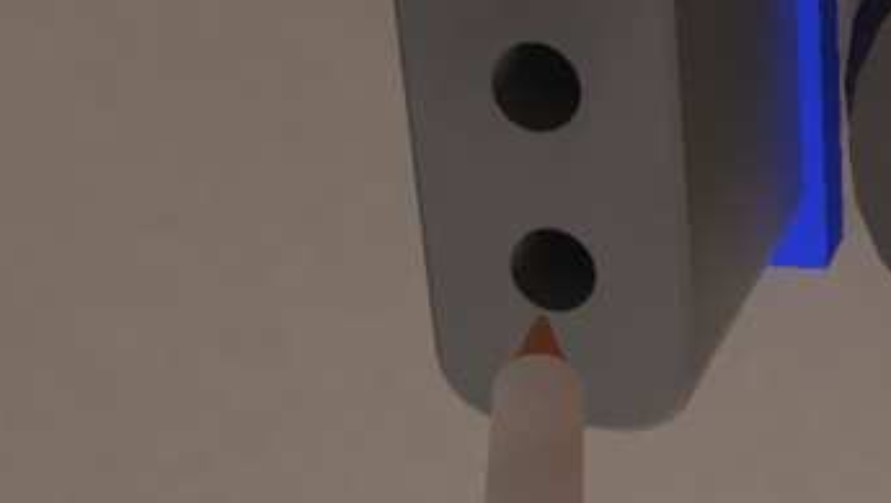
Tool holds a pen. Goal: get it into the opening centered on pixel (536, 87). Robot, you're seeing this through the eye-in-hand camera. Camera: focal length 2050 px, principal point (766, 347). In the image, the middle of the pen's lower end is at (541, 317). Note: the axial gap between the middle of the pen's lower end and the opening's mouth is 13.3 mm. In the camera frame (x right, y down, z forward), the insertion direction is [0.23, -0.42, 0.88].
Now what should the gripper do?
Swing the pen's rear end 17° left and 3° toward the top of the picture, pivoting on its leading end. Move the pen 4.2 mm left and 17.8 mm toward the top of the picture. Then push it straight in.
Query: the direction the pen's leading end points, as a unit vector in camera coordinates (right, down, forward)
[-0.08, -0.48, 0.87]
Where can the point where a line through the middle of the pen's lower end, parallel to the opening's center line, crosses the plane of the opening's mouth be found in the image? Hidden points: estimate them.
(584, 262)
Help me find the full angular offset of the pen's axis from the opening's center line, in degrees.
18°
